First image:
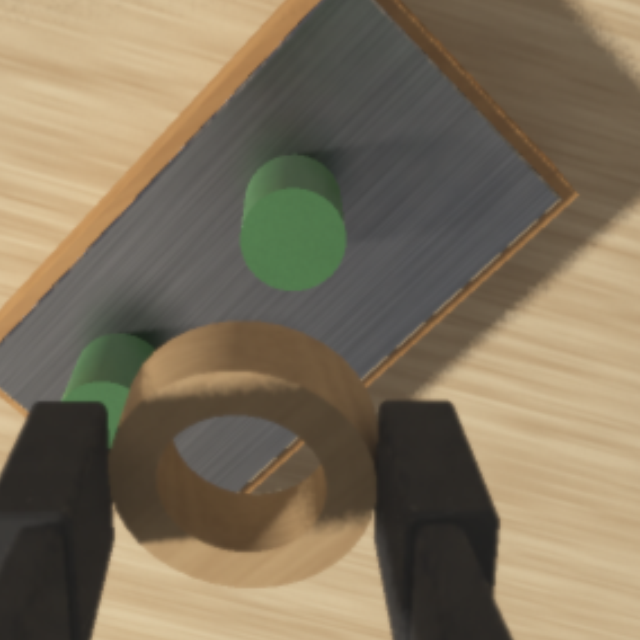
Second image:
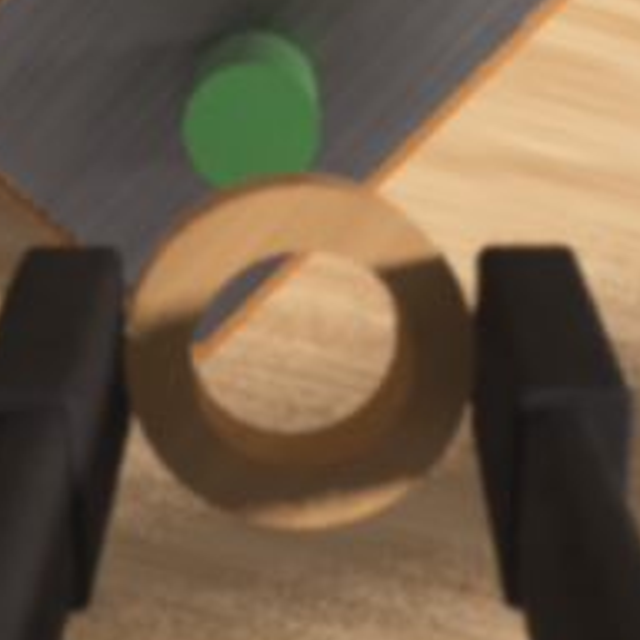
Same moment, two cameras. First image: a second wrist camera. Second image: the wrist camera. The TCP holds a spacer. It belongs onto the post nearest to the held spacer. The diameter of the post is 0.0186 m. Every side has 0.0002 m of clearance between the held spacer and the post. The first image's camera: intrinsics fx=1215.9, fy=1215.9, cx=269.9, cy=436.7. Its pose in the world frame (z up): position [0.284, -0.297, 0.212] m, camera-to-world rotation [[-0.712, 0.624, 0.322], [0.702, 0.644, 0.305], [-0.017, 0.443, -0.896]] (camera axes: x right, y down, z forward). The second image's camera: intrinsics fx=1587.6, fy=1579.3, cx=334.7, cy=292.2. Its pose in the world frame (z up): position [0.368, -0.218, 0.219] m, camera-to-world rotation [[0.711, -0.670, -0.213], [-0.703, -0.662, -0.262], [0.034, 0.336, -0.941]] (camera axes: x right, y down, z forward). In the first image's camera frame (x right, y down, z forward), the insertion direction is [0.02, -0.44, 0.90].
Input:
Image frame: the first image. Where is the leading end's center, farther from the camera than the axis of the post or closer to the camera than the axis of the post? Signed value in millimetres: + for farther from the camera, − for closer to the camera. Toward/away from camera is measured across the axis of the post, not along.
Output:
-0.2
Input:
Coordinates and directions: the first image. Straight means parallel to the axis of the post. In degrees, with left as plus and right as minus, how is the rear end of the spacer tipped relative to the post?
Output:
+3°
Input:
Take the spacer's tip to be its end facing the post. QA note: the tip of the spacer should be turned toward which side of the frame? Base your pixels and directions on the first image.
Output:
Left
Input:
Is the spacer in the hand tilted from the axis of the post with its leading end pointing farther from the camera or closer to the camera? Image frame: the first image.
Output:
closer
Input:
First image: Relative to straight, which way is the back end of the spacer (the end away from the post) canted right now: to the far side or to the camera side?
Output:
Far side
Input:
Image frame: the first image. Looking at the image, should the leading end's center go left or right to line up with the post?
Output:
right
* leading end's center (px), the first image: (250, 430)
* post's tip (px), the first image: (293, 240)
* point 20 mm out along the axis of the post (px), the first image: (293, 277)
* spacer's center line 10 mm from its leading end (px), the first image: (242, 481)
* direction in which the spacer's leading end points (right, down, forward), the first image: [0.08, -0.57, 0.82]
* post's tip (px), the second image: (251, 130)
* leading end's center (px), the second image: (293, 332)
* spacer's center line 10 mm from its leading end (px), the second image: (301, 357)
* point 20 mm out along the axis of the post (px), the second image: (249, 168)
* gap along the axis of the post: 76.8 mm
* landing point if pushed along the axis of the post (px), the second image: (287, 132)
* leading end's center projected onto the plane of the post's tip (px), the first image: (264, 238)
